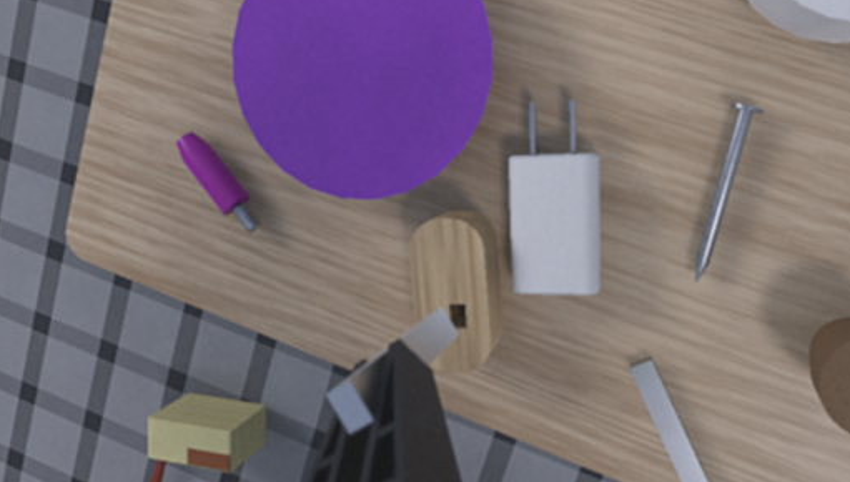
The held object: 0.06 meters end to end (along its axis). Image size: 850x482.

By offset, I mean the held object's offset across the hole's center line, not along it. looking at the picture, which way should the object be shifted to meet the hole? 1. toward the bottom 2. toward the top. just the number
1
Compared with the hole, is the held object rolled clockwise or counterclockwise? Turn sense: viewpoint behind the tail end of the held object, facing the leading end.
counterclockwise
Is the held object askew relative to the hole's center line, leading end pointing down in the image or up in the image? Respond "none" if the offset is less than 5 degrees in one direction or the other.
none
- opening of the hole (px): (458, 316)
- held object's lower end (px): (441, 325)
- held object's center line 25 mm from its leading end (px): (411, 352)
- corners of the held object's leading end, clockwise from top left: (425, 317), (442, 306), (458, 334), (441, 344)
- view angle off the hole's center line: 19 degrees
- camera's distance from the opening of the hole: 24.6 cm
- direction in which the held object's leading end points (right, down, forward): [0.25, -0.12, 0.96]
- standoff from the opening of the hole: 56.7 mm
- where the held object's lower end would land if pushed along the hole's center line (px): (486, 279)
